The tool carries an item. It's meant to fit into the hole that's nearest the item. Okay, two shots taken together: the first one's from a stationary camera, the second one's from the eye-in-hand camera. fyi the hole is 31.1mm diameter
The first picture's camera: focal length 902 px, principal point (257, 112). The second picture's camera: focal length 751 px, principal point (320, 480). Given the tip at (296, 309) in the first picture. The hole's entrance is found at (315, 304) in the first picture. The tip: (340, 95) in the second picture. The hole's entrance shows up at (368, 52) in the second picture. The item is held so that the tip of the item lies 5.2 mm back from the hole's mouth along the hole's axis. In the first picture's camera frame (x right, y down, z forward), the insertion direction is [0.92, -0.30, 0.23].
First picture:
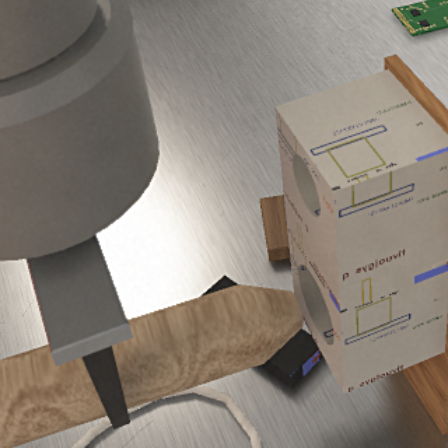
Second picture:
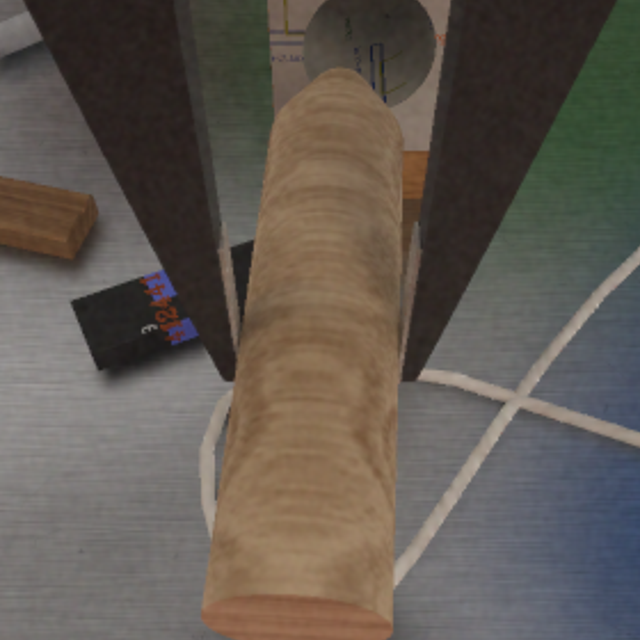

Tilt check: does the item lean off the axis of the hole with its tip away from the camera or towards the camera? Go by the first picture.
Towards
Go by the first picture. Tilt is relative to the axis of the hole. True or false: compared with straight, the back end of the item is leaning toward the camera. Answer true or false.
false
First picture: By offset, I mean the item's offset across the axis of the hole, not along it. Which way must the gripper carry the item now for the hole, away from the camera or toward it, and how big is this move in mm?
Toward the camera, 10 mm.
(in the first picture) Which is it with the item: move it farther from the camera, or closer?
Move it closer to the camera, 10 mm.
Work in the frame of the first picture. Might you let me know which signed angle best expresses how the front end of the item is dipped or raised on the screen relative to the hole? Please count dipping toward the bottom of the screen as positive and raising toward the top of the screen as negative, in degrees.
+3°
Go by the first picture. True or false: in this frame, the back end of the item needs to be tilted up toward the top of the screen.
False
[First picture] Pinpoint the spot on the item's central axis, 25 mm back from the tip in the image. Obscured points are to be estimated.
(233, 329)
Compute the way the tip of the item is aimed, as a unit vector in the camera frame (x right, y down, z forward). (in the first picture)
[0.95, -0.26, 0.19]
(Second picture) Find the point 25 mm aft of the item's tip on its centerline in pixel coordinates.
(334, 168)
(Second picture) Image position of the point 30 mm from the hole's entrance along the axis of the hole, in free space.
(373, 140)
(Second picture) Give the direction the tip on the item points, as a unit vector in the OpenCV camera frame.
[0.07, -0.88, 0.46]
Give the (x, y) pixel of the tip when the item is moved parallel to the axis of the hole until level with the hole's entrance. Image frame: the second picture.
(340, 81)
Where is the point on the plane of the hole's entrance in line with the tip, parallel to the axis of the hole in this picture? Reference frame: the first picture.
(309, 304)
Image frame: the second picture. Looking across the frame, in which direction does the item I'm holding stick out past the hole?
To the left.
